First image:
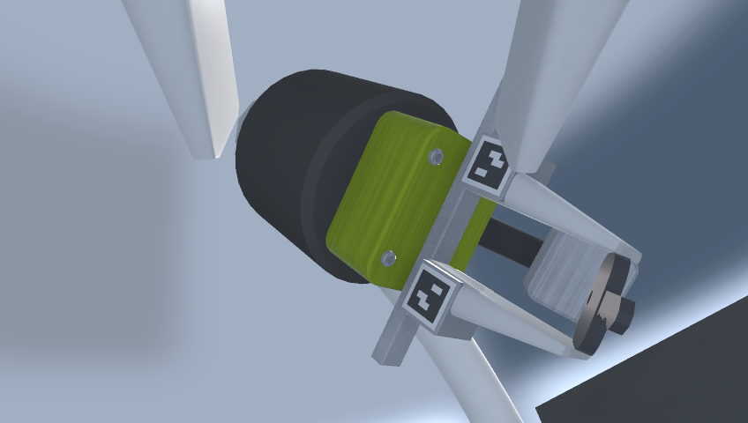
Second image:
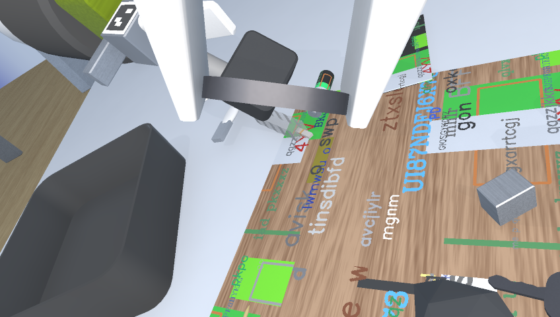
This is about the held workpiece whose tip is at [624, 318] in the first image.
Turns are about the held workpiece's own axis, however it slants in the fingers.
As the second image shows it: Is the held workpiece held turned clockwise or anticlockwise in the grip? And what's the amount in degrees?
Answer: 4° clockwise
